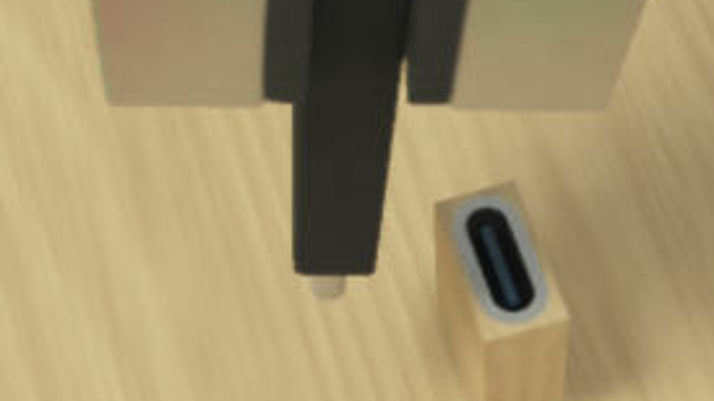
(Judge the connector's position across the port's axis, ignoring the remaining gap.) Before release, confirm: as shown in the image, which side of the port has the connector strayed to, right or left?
Left
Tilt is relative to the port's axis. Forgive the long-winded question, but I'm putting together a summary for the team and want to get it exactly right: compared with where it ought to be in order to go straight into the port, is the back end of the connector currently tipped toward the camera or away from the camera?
Away
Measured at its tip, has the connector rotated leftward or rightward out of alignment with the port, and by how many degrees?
Leftward, 7°
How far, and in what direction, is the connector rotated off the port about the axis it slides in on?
15 degrees clockwise
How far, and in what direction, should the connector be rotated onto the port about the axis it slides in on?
15 degrees counterclockwise
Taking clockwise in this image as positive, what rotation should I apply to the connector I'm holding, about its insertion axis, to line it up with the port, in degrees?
-15°
